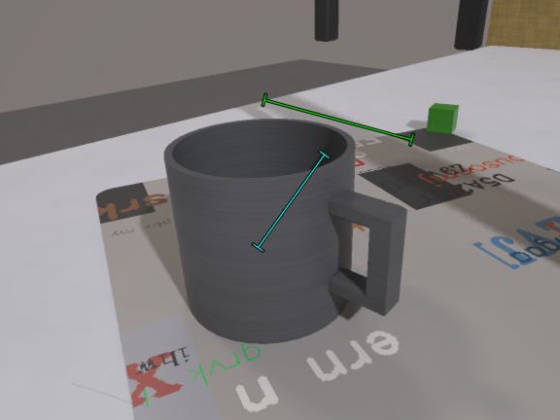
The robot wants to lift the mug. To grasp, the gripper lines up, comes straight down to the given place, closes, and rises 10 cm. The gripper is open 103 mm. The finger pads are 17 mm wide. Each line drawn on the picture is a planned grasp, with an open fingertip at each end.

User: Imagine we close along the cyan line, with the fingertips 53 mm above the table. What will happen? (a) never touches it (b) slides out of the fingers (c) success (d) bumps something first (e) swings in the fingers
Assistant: c
